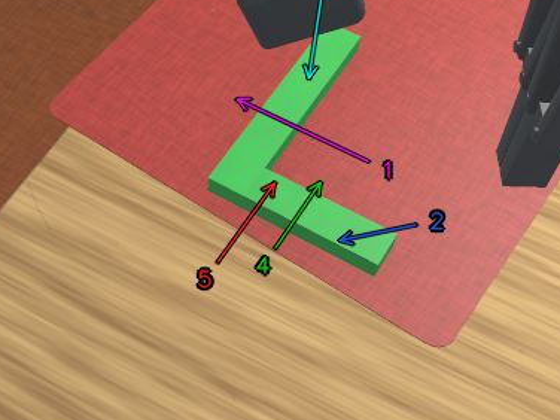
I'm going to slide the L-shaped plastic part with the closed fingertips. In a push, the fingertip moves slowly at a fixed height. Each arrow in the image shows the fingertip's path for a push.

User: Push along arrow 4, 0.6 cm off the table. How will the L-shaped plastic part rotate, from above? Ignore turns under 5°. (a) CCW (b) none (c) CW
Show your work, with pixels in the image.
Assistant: The push goes from (275, 248) to (320, 182).
In the image, it goes mostly up.
The center of mass is at (298, 149).
The push's line passes right of the center of mass.
Pushing up, right of the center of mass, turns it counterclockwise.
Answer: a
